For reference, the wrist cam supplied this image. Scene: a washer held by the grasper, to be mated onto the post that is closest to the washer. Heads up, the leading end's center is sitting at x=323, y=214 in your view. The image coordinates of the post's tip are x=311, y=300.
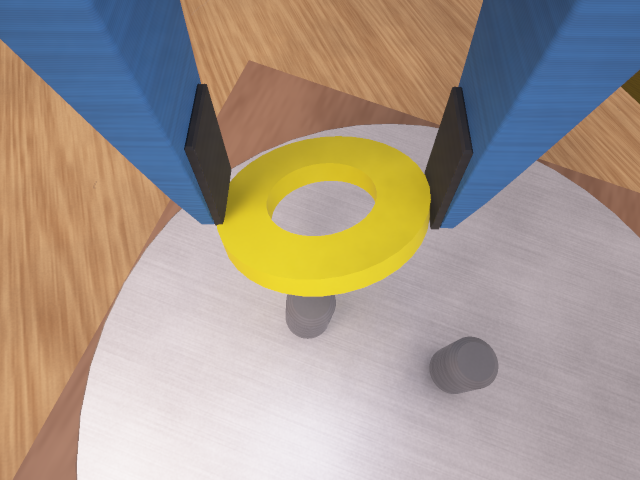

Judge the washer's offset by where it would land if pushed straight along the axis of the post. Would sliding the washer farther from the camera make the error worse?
Yes

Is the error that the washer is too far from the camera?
Yes

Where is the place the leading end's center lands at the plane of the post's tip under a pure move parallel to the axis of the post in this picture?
x=313, y=267

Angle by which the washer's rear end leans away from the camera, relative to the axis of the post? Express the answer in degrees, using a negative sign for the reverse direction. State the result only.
19.3

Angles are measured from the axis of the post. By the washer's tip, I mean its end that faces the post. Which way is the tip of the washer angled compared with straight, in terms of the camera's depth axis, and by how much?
Toward the camera, 19.3°

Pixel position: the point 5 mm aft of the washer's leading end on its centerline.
x=321, y=198

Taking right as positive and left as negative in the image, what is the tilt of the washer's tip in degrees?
15.6°

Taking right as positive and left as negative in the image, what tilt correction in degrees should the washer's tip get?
-15.6°

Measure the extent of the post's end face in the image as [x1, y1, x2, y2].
[292, 282, 330, 318]

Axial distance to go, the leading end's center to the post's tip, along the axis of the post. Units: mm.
38 mm
